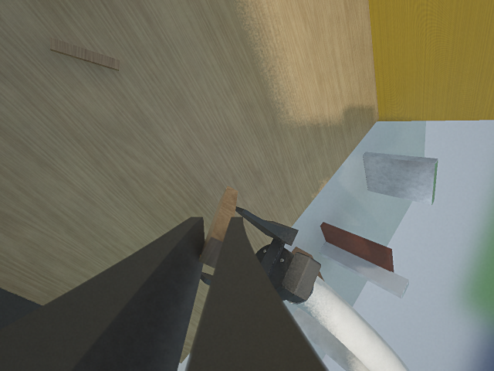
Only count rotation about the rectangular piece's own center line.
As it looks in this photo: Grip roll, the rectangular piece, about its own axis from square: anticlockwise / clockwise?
Clockwise
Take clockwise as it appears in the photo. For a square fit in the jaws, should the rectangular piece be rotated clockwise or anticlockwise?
Anticlockwise
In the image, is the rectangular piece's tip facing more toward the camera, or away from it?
Away
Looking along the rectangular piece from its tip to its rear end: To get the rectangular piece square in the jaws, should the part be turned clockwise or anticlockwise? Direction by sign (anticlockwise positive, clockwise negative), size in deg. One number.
-28
